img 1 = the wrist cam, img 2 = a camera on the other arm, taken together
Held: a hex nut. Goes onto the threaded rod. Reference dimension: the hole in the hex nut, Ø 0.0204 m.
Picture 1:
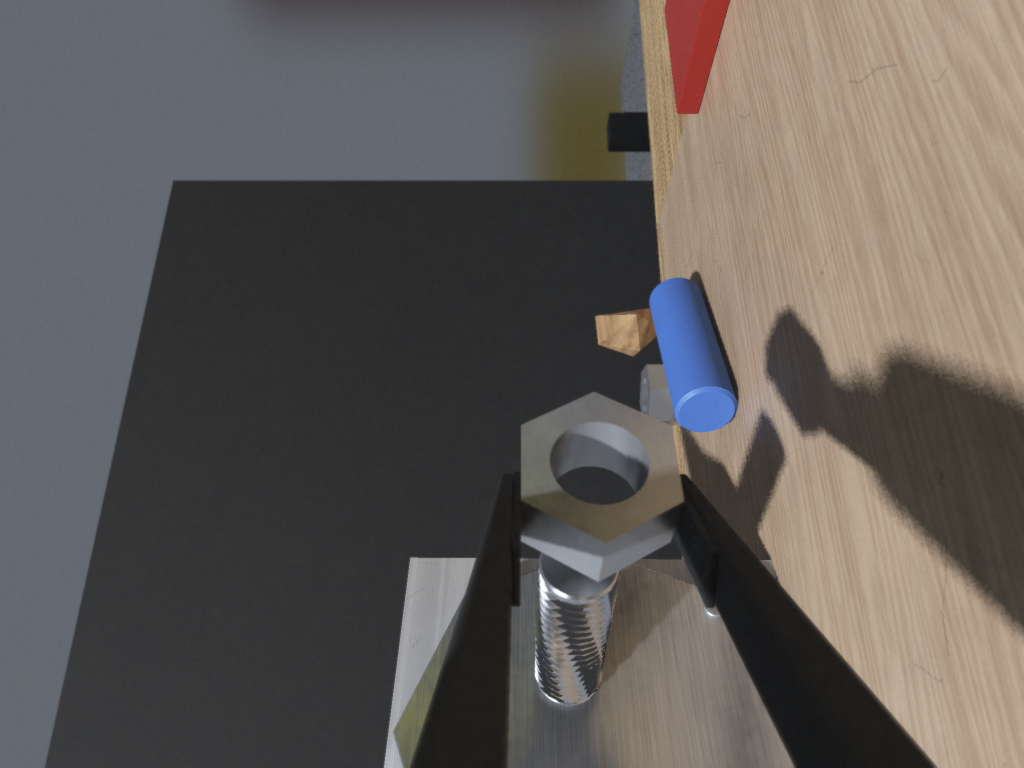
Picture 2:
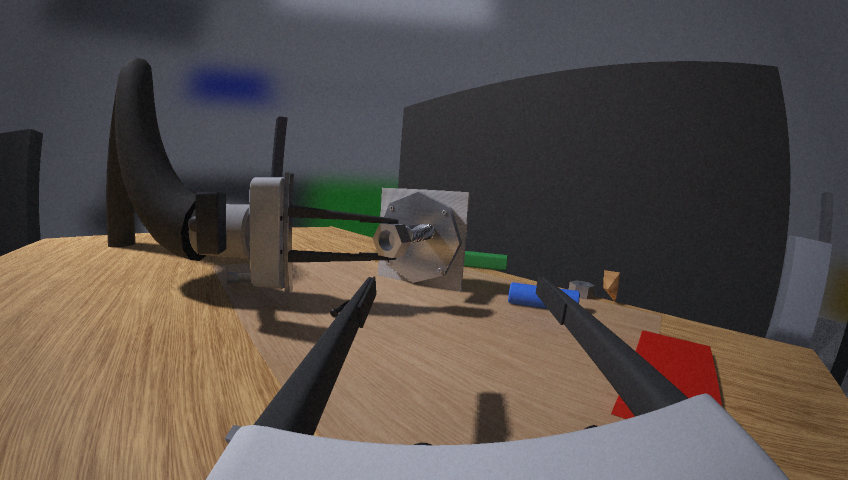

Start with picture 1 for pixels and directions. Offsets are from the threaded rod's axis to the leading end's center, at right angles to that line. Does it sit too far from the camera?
Yes.

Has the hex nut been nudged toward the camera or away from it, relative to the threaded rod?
Away from it

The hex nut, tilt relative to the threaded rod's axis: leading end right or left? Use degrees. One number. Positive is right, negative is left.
-1

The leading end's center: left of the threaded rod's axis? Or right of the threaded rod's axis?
right

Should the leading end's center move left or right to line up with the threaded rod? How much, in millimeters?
left, 2 mm

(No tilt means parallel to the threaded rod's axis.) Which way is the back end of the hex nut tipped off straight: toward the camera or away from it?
The back end is tipped toward the camera.
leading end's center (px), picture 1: (593,504)
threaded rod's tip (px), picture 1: (579,563)
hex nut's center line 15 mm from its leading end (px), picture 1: (598,467)
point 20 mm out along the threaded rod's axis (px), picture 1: (584,513)
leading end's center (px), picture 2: (396,239)
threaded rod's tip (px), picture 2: (404,235)
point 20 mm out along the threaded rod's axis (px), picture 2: (394,236)
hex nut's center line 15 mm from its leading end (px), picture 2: (387,240)
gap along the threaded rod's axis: 20 mm
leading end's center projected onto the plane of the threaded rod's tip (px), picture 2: (406,237)
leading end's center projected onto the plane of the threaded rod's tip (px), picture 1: (587,554)

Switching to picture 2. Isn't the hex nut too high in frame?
No
